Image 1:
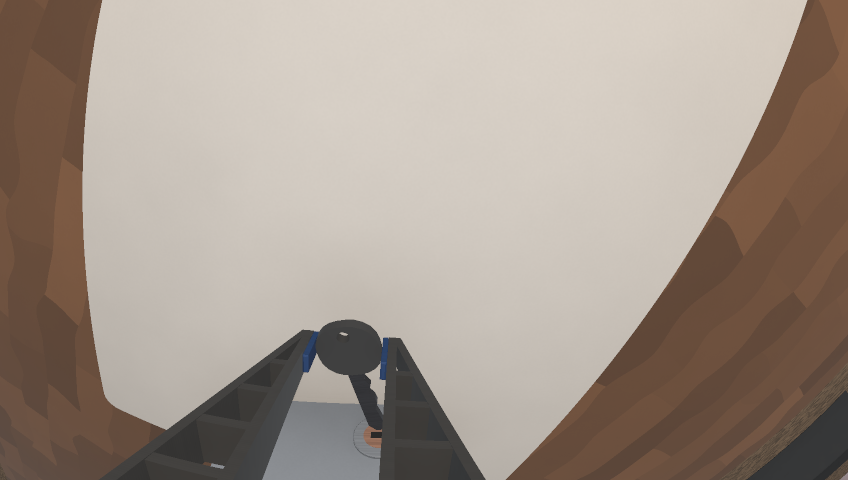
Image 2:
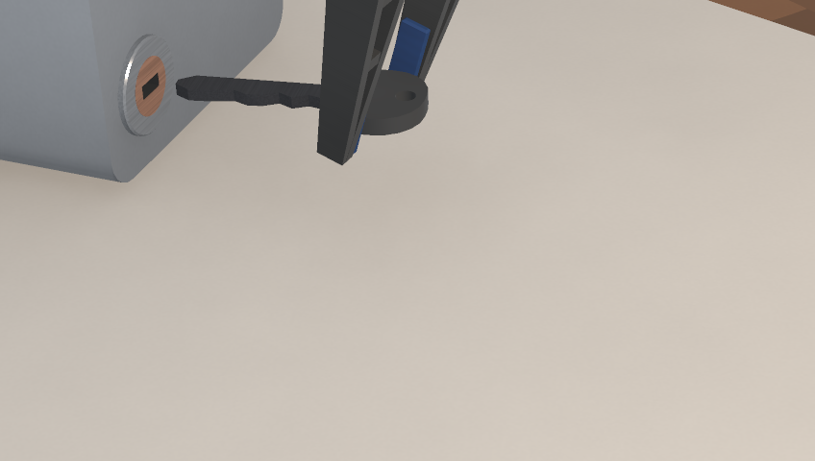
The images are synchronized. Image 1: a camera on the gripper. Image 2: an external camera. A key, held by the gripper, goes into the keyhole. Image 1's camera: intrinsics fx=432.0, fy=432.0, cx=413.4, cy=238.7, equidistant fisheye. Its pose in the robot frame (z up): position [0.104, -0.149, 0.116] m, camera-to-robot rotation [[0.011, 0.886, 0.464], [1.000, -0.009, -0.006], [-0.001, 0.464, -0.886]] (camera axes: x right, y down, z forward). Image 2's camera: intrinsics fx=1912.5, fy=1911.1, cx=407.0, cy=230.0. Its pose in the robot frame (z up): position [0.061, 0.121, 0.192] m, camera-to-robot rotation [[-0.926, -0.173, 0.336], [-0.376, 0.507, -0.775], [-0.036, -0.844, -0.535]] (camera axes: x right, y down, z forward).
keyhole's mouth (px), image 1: (379, 435)
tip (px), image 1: (379, 427)
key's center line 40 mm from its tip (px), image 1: (348, 347)
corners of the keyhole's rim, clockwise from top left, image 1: (371, 431), (388, 432), (388, 438), (370, 438)
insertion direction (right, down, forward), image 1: [0.01, 0.89, 0.46]
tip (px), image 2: (177, 87)
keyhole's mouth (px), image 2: (150, 86)
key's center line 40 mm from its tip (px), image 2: (379, 101)
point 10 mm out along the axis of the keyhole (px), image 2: (196, 93)
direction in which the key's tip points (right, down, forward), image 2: [-0.98, -0.08, 0.20]
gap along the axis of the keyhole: 6.3 mm
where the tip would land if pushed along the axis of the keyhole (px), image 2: (149, 82)
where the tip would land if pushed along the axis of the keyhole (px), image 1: (380, 437)
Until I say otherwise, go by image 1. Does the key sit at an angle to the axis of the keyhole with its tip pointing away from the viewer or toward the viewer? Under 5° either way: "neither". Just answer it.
neither
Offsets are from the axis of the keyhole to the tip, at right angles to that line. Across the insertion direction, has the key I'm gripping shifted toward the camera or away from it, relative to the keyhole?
It has shifted toward the camera.
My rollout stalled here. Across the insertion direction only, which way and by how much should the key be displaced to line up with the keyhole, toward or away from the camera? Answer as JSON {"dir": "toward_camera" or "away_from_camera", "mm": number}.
{"dir": "away_from_camera", "mm": 1.0}
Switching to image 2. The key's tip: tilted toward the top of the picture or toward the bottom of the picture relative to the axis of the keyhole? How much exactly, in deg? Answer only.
down, 5°
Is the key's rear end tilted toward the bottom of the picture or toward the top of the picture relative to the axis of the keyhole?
up
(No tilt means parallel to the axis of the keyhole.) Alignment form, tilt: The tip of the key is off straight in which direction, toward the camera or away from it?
The tip is off straight by 8° toward the camera.
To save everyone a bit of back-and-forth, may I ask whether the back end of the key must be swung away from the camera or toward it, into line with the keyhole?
Toward
